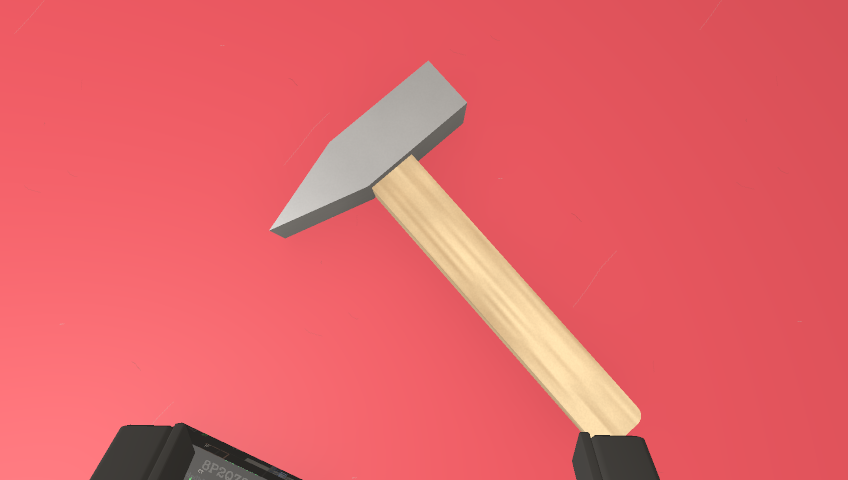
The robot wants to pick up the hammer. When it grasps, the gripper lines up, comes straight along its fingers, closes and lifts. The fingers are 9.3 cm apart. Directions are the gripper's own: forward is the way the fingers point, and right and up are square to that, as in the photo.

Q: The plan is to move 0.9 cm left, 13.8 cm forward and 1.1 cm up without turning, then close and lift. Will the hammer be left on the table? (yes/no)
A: yes

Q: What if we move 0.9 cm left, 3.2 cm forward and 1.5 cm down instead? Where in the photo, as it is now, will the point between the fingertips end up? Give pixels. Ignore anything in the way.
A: [364, 384]

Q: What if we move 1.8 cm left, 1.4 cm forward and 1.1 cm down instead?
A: [324, 422]

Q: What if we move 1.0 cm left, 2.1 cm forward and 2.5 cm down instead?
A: [357, 435]
